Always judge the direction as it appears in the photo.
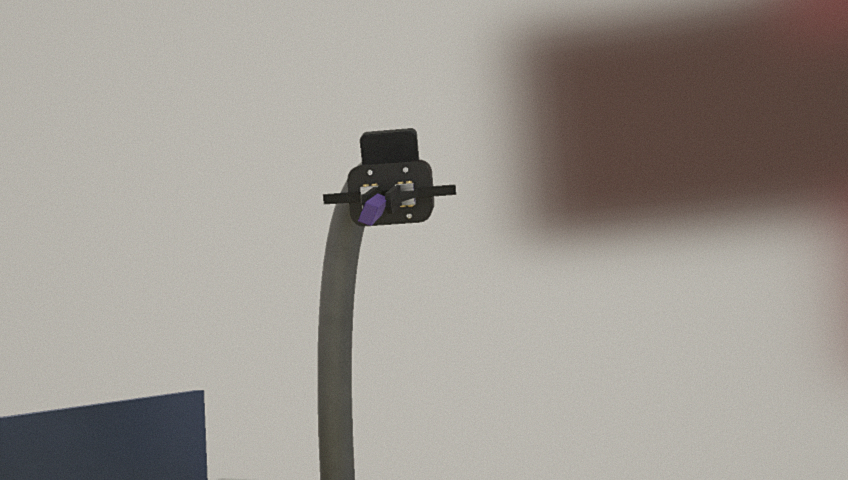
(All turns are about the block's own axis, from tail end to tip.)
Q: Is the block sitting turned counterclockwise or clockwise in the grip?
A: clockwise
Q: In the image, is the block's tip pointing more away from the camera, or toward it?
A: toward
